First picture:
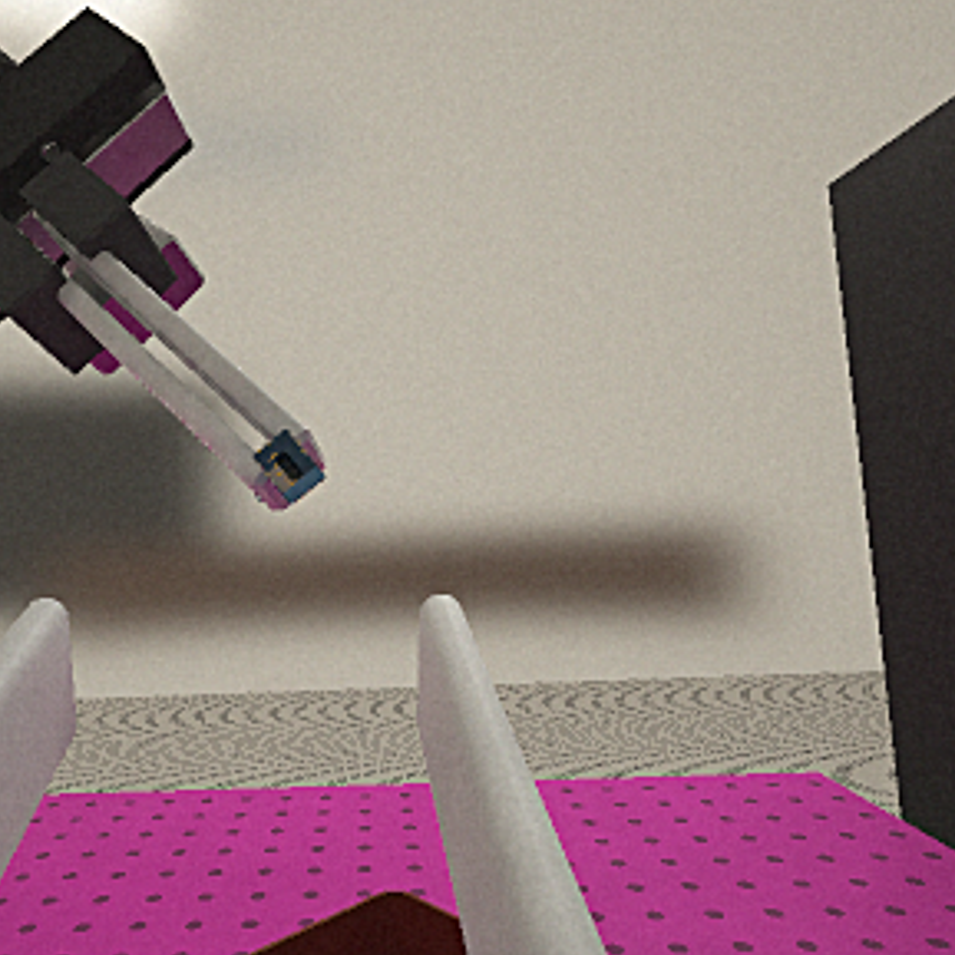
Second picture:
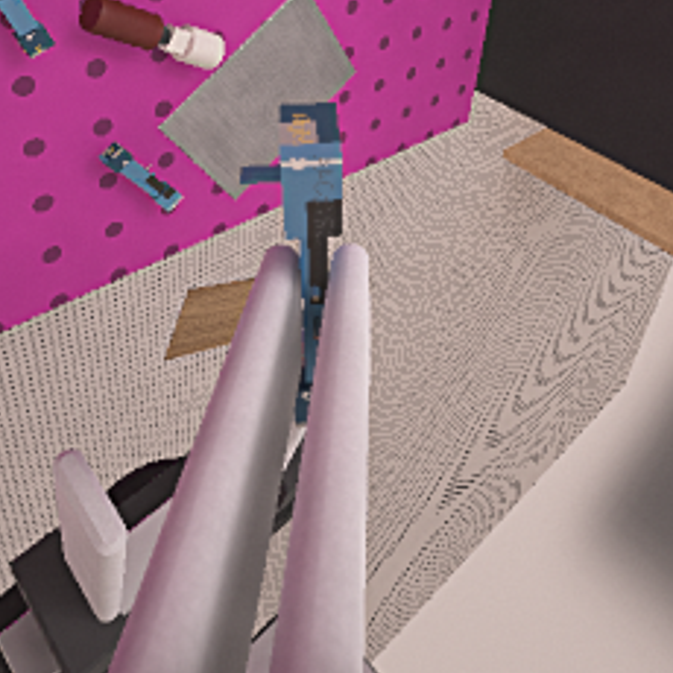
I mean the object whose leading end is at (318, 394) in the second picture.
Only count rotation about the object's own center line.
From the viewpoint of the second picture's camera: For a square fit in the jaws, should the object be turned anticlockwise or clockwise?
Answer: Clockwise
